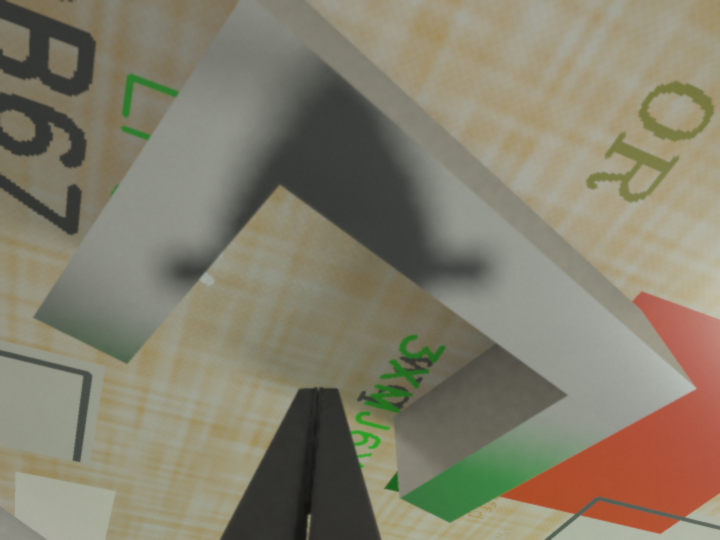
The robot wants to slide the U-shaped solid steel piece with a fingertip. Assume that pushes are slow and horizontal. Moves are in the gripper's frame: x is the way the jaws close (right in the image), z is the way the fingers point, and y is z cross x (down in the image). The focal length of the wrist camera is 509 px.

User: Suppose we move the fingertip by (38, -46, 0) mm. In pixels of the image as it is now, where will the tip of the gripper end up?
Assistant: (507, 225)

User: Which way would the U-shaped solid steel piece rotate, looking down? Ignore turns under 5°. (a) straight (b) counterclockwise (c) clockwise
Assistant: a
